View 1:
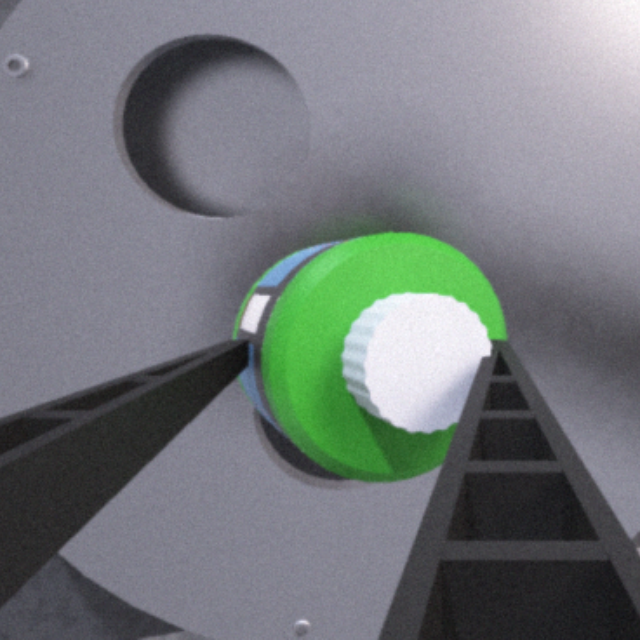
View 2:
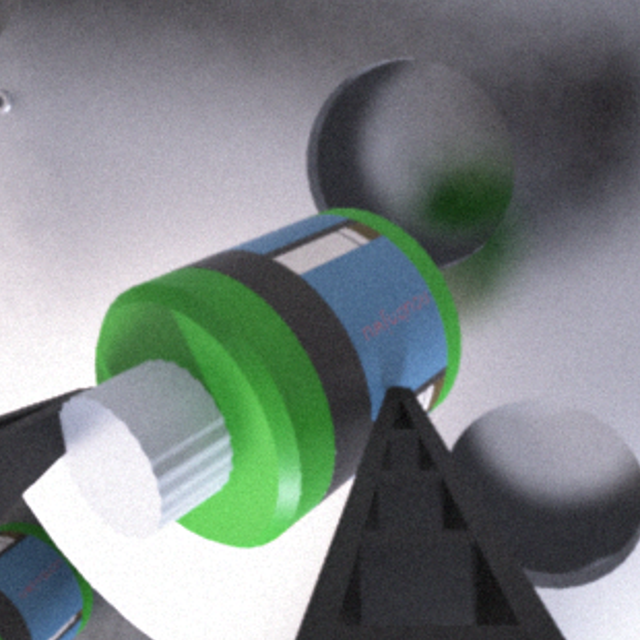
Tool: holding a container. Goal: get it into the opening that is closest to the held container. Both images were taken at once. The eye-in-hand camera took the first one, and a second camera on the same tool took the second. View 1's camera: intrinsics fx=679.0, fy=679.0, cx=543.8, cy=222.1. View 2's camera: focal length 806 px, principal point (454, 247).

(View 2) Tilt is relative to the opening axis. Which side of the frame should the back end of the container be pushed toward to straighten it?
Right
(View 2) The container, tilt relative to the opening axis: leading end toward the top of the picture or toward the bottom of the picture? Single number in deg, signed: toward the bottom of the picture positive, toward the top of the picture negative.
-7
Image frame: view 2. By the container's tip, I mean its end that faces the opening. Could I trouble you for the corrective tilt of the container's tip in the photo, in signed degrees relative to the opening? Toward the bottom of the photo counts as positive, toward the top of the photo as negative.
+7°
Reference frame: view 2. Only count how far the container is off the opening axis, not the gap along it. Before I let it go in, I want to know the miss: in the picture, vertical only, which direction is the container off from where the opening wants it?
Down
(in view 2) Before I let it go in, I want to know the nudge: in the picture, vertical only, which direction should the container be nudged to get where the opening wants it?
Up
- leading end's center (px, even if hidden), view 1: (333, 338)
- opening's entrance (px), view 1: (345, 405)
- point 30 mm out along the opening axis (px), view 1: (335, 447)
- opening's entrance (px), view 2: (407, 168)
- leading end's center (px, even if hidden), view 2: (371, 314)
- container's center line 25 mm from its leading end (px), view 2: (277, 369)
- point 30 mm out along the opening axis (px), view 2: (363, 186)
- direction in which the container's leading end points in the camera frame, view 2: [0.53, -0.29, 0.80]
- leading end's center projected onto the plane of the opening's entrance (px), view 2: (410, 278)
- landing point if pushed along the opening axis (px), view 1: (343, 315)
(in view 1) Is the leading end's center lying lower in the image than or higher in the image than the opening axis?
higher
